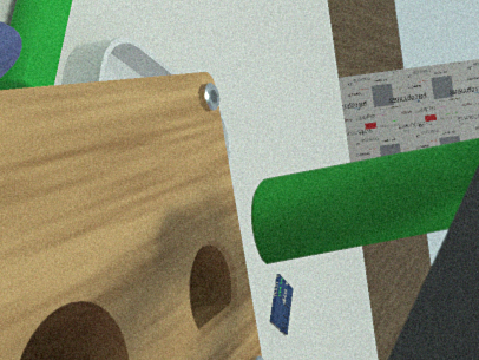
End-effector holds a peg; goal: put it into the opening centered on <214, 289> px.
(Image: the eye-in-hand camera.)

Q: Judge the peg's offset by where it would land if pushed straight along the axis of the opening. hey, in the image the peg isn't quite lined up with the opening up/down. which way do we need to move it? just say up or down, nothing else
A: down
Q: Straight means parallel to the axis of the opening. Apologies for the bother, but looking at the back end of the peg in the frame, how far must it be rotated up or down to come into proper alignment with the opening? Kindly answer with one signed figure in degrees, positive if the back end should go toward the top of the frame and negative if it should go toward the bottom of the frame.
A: -3°
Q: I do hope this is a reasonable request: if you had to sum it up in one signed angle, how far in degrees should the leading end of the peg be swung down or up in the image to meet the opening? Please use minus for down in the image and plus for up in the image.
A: +3°
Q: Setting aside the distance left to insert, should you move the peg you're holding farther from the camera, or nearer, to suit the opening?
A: Farther
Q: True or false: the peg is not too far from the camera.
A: True
